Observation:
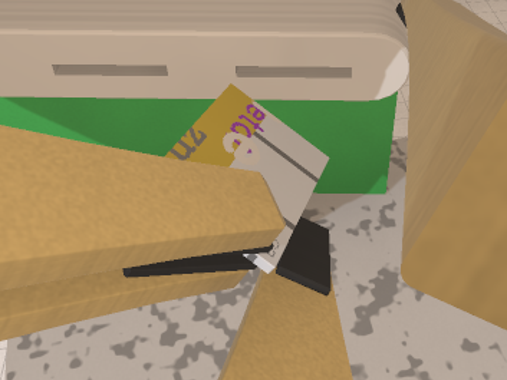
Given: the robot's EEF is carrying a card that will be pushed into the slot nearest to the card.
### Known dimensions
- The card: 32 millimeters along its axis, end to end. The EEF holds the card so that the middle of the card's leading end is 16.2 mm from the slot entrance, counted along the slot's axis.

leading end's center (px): [277, 123]
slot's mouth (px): [293, 72]
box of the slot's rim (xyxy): [235, 66, 352, 78]
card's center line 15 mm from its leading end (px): [249, 165]
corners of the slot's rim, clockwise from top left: [235, 66], [352, 67], [351, 78], [236, 77]
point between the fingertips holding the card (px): [254, 230]
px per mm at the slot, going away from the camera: 3.6
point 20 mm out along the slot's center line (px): [290, 137]
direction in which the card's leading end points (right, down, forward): [0.30, -0.44, 0.84]
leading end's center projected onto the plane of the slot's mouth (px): [282, 71]

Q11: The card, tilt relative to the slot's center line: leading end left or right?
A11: right

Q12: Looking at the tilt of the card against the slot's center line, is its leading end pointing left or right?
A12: right

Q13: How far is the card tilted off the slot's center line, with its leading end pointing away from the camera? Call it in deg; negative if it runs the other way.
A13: 11

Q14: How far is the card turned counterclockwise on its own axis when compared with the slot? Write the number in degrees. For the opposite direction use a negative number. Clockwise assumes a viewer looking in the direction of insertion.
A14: -32

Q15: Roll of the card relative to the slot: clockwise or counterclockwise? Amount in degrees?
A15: clockwise, 32°
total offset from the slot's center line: 2.5 mm
